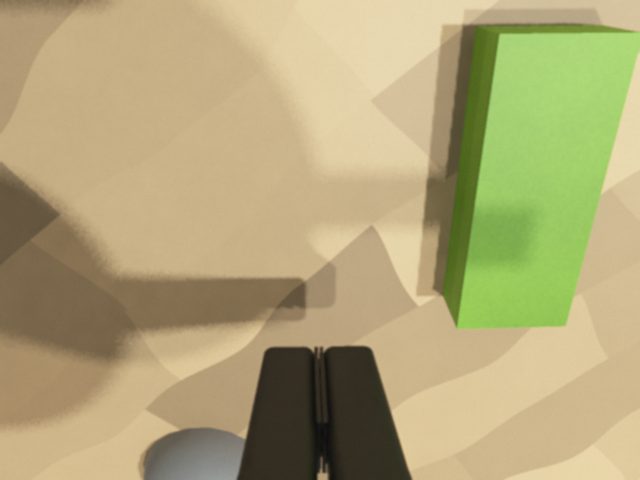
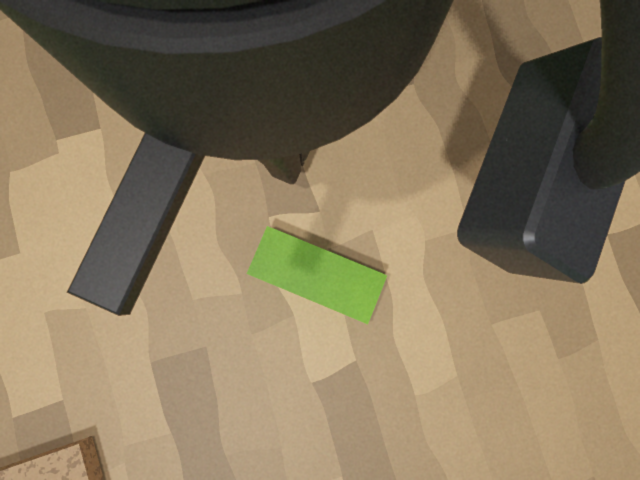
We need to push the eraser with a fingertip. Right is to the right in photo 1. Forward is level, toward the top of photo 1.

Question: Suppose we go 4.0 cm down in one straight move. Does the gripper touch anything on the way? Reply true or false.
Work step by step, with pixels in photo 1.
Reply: Path of the gripper's tip: (318, 371) to (313, 263)
Height above the table: 2.4 cm to -1.6 cm
After 2.5 cm, a finger hits the table at (318, 275).
Answer: true
